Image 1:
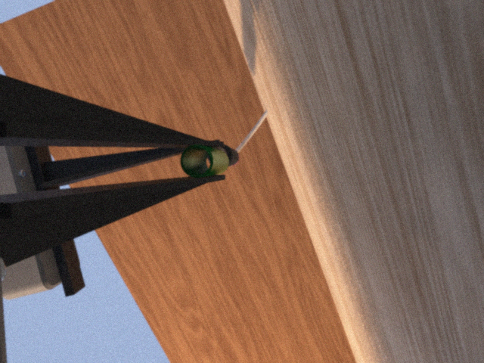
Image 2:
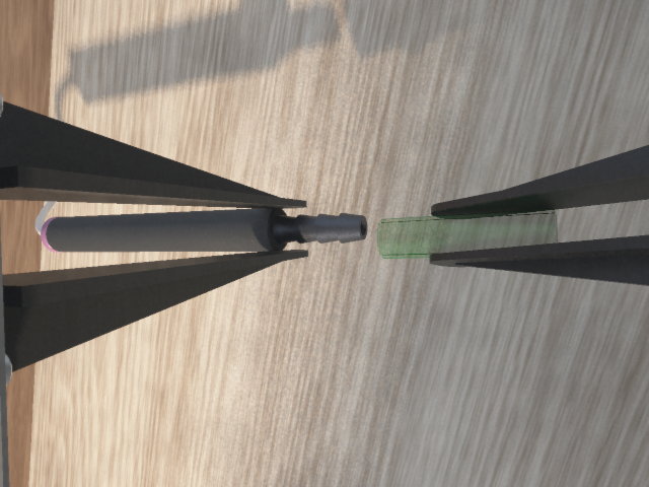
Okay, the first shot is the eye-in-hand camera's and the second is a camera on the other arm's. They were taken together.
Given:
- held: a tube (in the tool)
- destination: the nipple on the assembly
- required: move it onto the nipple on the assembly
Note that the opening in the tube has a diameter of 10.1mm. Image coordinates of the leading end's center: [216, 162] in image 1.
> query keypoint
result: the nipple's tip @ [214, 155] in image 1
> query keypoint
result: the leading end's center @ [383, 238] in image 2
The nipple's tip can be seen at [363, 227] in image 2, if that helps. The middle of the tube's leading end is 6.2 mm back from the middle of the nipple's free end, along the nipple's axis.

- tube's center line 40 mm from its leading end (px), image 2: [524, 233]
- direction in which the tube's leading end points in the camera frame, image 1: [0.09, -0.02, 1.00]
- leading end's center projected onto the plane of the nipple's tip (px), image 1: [217, 161]
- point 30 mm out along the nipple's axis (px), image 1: [207, 154]
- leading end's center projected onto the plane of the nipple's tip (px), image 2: [364, 239]
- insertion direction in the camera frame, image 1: [0.04, -0.04, 1.00]
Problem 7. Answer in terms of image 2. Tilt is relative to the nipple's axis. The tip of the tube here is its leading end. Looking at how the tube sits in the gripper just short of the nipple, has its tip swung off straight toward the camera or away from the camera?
Its tip has swung 2.9° away from the camera.
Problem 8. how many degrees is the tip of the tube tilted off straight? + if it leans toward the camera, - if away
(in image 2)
-2.9°
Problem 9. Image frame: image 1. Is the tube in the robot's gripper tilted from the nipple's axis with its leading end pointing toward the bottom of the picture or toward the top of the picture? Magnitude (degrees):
down, 0.8°
